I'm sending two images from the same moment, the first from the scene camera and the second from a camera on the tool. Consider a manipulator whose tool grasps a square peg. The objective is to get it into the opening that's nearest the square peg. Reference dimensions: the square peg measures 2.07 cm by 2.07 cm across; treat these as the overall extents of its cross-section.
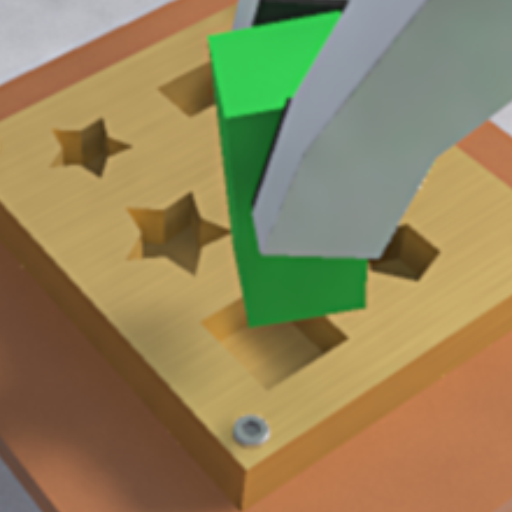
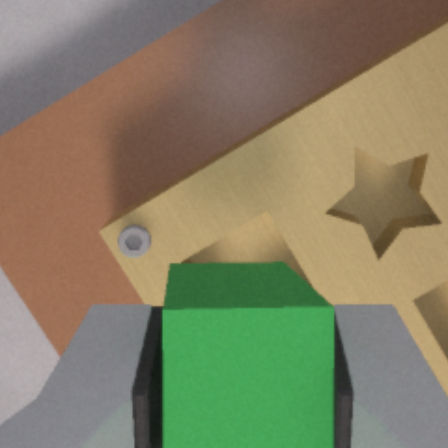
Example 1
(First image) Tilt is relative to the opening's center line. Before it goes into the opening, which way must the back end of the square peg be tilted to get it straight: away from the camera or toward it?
The back end must be tilted 2° toward the camera.
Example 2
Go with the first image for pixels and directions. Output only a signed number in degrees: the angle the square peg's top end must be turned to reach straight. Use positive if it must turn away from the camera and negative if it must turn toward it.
-2
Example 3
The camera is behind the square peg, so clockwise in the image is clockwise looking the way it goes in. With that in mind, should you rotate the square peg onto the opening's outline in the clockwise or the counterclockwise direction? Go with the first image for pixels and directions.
Rotate it in the counterclockwise direction.
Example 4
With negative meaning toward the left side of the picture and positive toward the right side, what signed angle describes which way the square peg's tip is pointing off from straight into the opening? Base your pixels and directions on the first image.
+8°
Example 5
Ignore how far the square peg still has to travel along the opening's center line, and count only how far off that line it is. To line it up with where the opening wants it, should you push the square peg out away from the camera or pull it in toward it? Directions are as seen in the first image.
Push out
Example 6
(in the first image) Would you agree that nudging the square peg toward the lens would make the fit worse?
Yes
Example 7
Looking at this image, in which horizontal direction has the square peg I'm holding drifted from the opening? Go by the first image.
To the right.
